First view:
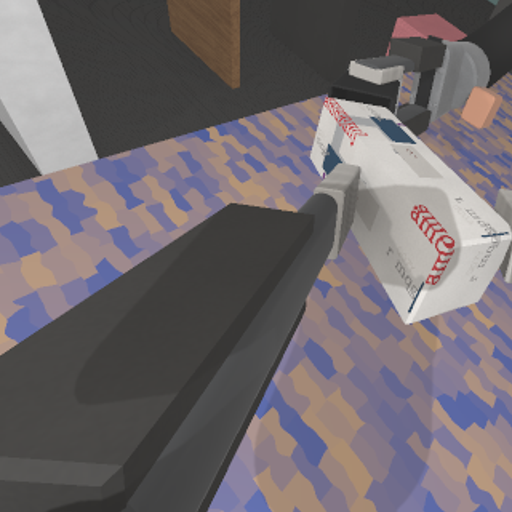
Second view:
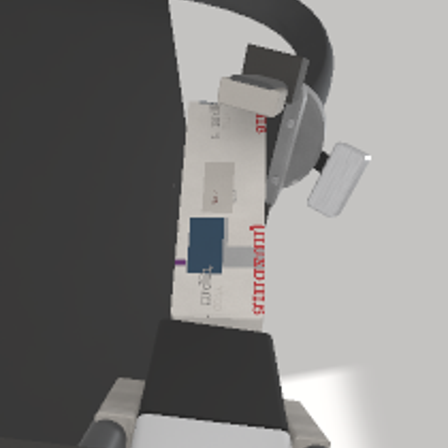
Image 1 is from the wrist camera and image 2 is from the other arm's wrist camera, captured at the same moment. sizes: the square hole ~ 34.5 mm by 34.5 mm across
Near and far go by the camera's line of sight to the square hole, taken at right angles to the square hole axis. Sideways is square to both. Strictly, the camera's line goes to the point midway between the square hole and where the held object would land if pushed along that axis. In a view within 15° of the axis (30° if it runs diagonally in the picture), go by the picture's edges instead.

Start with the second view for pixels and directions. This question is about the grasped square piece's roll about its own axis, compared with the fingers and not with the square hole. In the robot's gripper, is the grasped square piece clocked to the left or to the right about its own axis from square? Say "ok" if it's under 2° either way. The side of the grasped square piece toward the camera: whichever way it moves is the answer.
Left
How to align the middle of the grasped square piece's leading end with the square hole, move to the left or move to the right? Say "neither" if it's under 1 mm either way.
Left
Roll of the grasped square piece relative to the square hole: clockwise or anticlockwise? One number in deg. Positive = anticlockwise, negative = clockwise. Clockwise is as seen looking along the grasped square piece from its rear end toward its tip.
-10
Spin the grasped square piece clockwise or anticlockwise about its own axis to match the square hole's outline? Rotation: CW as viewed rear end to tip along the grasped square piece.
Anticlockwise
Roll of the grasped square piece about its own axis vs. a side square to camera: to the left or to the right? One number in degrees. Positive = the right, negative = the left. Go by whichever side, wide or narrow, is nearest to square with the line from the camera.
-2
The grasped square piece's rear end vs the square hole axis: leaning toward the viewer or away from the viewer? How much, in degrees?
Toward, 34°
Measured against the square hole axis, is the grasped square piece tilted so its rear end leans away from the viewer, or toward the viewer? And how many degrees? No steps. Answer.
Toward, 34°
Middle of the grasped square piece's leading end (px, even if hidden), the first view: [348, 130]
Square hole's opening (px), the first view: [358, 120]
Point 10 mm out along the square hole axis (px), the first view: [354, 126]
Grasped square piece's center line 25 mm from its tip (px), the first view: [366, 154]
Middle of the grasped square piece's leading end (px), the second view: [218, 336]
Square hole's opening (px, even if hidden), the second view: [208, 372]
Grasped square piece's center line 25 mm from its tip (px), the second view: [220, 282]
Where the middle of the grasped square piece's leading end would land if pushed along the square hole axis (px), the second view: [217, 375]
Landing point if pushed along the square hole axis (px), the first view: [357, 115]
